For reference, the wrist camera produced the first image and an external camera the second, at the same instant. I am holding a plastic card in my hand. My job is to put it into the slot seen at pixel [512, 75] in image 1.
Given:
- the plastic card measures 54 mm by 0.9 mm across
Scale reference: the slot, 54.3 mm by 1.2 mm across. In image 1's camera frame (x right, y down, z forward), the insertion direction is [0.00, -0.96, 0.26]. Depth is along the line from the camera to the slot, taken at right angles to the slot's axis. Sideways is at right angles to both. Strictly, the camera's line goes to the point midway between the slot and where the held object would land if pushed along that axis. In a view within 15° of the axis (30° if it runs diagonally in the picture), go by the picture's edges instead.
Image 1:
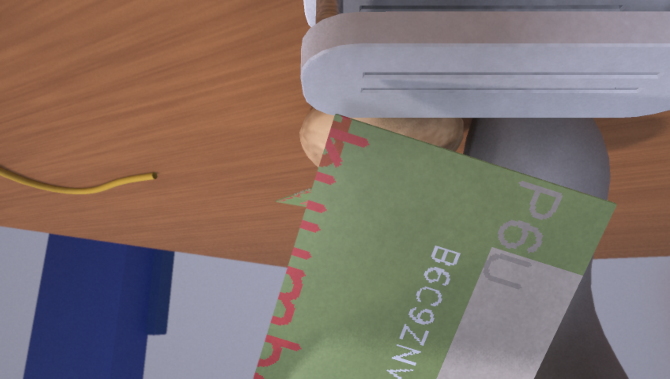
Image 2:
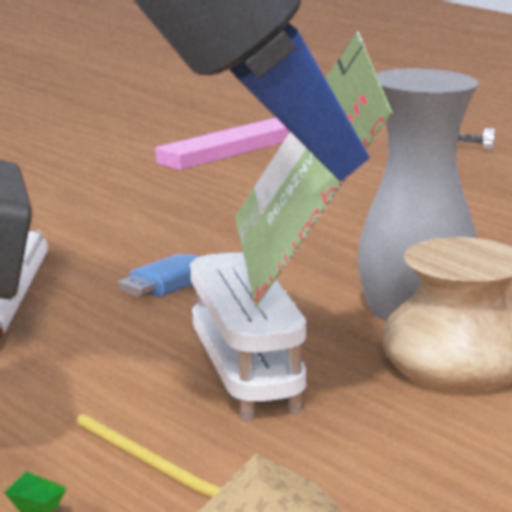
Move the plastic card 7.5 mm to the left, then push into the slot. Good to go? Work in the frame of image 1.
Not yet. That move goes the wrong way. Tilt the plastic card's tail end 27° to the right and 20° nearer to the camera, pivoting on its tip. Twist it 2° anticlockwise, as seen from its tail end. Move the plastic card 7.5 mm to the right. Then slide it straight in.
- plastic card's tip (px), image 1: [476, 158]
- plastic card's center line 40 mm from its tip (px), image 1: [403, 345]
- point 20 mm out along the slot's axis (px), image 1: [525, 179]
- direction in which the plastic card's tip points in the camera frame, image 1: [0.30, -0.93, -0.21]
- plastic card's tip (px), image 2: [245, 260]
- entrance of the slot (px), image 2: [233, 293]
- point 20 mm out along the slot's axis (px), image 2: [232, 241]
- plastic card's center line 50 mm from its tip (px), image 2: [317, 153]
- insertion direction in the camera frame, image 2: [-0.06, 0.90, 0.42]
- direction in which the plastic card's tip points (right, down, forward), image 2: [-0.58, 0.69, 0.43]
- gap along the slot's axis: 15.2 mm
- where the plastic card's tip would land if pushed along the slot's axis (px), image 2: [246, 299]
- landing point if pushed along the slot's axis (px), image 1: [469, 83]
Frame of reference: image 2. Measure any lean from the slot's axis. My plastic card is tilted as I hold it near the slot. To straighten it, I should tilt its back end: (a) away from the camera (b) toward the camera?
a
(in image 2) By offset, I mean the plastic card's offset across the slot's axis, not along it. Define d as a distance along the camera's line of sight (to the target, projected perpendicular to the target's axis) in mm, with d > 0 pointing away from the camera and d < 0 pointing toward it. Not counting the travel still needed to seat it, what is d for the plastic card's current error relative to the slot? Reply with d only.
-6.1
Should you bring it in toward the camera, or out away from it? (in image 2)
Out away from it
